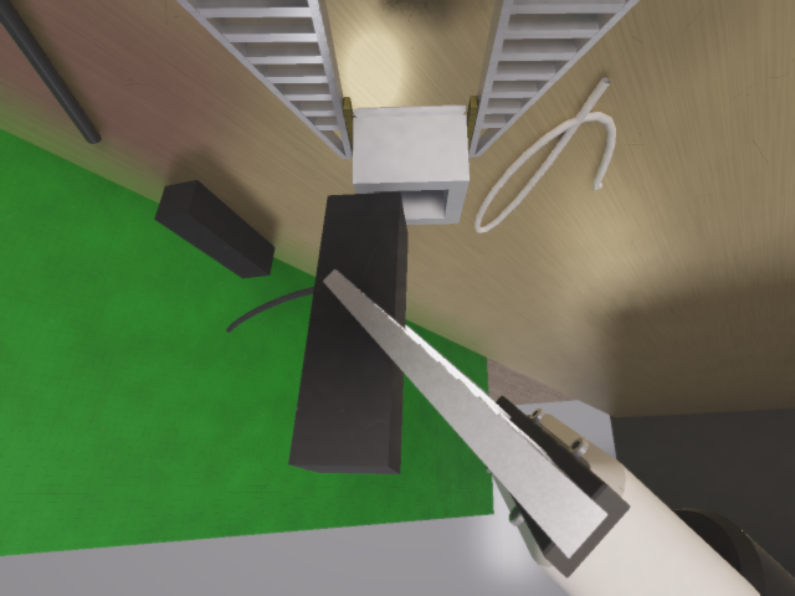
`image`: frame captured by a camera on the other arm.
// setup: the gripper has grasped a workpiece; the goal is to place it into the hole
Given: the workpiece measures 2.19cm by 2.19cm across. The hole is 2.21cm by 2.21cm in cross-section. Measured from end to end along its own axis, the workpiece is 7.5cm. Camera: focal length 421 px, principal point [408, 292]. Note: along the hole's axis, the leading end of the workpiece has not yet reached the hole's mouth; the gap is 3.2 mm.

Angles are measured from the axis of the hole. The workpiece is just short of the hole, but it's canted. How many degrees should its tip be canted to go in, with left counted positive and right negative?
+3°
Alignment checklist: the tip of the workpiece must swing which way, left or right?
left
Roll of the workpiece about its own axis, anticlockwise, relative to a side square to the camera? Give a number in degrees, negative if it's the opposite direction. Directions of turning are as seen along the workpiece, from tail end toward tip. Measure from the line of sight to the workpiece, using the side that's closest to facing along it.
+14
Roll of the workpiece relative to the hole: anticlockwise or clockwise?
Anticlockwise
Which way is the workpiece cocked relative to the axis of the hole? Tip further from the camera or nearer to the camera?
Further
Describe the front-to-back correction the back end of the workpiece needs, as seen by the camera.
Leaning away from the camera
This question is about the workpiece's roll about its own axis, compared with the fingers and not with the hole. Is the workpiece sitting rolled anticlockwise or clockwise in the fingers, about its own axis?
Anticlockwise
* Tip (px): [370, 216]
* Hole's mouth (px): [411, 205]
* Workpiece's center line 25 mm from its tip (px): [364, 285]
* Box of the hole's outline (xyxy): [373, 189, 448, 219]
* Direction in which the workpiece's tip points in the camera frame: [0.03, -0.89, 0.46]
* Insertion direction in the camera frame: [-0.02, -0.98, 0.21]
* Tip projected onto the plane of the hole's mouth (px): [370, 206]
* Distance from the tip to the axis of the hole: 13 mm
